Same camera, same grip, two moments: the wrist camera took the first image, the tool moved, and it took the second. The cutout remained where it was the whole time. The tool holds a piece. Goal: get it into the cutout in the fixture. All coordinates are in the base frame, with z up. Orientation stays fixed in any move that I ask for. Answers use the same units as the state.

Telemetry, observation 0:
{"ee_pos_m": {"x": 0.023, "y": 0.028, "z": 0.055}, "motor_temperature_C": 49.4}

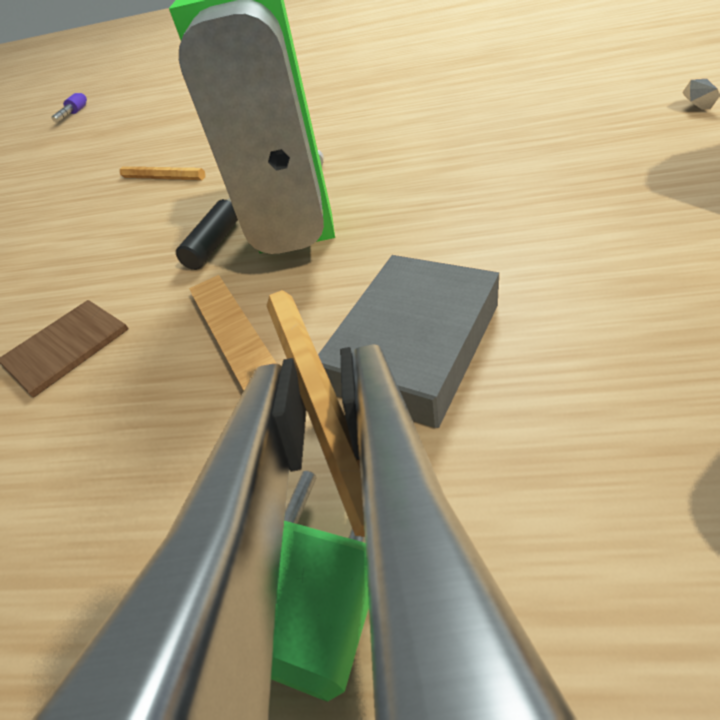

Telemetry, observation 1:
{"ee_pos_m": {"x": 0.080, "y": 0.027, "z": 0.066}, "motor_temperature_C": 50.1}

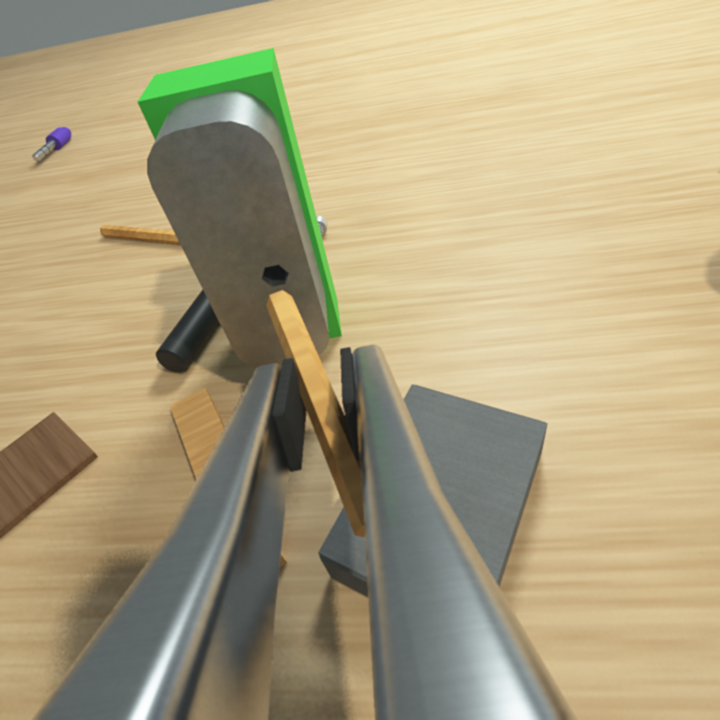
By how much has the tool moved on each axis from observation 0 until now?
{"x": 0.057, "y": -0.001, "z": 0.011}

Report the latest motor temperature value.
50.1 C
